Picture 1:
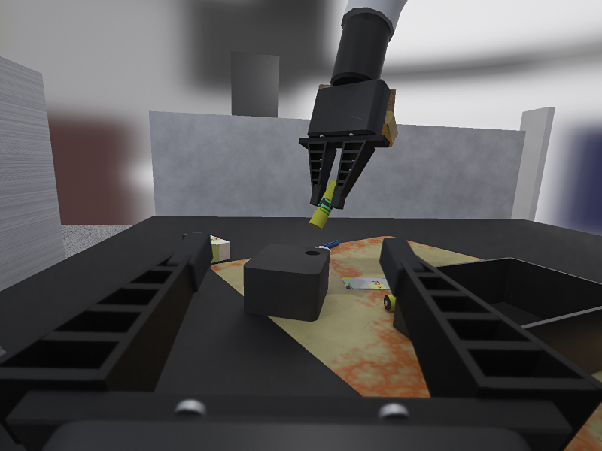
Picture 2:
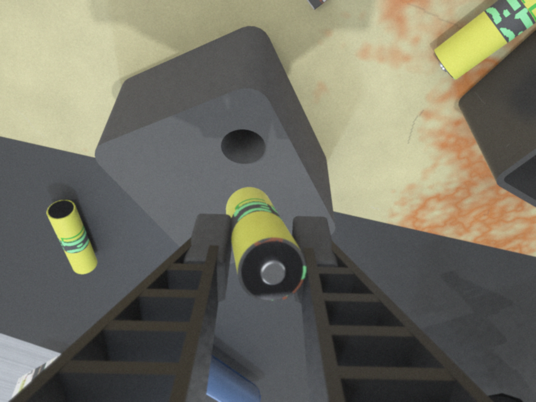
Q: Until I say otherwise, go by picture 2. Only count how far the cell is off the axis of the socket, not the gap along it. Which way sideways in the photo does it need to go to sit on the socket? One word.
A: left
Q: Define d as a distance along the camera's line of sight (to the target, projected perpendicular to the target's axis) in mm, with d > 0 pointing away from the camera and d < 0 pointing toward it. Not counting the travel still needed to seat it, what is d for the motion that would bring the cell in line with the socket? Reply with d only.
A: -1.3
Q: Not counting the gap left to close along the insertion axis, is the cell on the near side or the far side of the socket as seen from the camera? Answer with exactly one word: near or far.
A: far
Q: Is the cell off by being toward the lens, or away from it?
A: Away from the lens, 1.3 mm.
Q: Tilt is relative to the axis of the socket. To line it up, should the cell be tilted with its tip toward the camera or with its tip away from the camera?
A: Tilt it 33.5° with its tip toward the camera.
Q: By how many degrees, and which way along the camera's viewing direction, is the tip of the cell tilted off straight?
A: 33.5° away from the camera
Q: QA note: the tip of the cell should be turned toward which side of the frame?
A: Right
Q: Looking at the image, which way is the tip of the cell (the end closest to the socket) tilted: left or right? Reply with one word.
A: left
